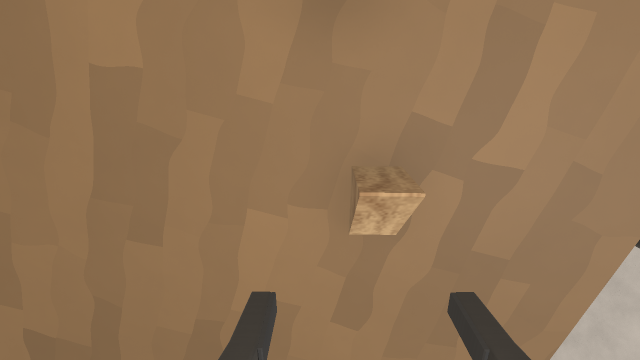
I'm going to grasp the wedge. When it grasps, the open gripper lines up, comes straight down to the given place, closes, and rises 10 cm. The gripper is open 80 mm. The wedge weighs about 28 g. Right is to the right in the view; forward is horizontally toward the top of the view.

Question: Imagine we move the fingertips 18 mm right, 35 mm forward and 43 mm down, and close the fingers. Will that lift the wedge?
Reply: Yes

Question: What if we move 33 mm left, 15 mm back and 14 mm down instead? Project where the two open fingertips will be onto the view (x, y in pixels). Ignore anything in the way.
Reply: [220, 304] and [370, 304]

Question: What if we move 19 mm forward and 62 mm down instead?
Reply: [290, 208] and [413, 208]

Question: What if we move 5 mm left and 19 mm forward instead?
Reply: [263, 266] and [443, 266]

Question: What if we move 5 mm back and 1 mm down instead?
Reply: [277, 309] and [446, 309]
